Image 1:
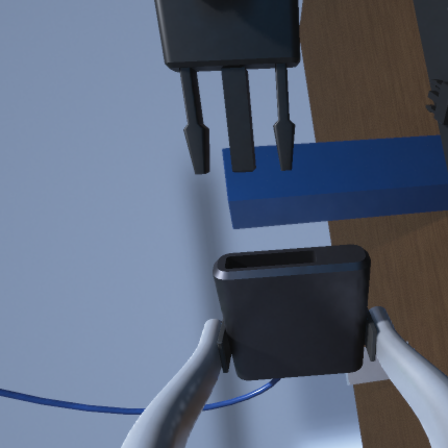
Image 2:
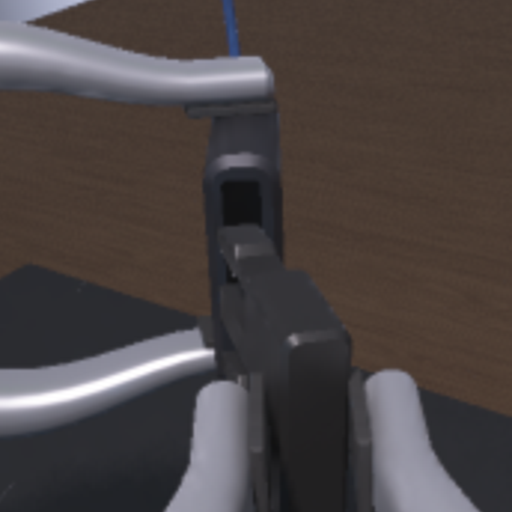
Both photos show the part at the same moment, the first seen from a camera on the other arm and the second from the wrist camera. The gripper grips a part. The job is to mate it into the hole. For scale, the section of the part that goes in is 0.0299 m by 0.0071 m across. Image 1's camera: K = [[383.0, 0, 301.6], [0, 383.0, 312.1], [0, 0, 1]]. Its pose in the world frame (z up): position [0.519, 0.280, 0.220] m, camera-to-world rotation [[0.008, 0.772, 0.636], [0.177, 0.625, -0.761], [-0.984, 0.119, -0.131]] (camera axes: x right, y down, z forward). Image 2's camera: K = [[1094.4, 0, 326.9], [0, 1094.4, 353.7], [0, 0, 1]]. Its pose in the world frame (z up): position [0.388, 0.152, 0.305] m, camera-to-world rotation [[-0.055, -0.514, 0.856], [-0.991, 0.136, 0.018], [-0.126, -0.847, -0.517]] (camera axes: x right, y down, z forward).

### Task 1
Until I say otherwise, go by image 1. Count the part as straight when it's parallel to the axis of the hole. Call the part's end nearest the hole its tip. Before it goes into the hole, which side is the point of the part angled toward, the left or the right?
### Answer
It's angled toward the left.

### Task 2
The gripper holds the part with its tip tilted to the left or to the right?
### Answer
The tip is tilted to the left.

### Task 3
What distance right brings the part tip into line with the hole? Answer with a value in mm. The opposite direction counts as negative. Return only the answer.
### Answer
5

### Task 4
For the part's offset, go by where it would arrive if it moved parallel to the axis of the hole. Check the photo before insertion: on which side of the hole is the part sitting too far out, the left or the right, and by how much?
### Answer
The left, 5 mm

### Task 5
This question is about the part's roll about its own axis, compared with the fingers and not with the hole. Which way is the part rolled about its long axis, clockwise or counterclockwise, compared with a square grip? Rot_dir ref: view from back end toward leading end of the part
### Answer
Clockwise

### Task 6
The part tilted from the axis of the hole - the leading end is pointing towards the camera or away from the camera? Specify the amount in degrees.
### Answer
14 degrees towards

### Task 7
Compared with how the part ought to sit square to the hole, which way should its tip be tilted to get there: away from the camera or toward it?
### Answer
Away from the camera
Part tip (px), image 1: (244, 171)
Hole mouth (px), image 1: (270, 259)
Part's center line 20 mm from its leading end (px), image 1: (236, 90)
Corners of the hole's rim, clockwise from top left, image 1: (226, 256), (315, 250), (317, 262), (224, 269)
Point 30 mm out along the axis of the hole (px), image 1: (260, 169)
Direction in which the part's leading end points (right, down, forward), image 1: [0.04, 0.90, 0.43]
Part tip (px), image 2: (239, 297)
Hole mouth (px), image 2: (244, 252)
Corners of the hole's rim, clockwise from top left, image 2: (220, 180), (260, 179), (266, 320), (229, 321)
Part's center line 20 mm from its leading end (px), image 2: (268, 351)
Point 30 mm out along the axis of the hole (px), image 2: (241, 320)
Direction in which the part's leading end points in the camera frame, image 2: [-0.30, -0.48, 0.83]
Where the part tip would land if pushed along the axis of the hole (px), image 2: (242, 231)
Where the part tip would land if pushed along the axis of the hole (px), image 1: (257, 260)
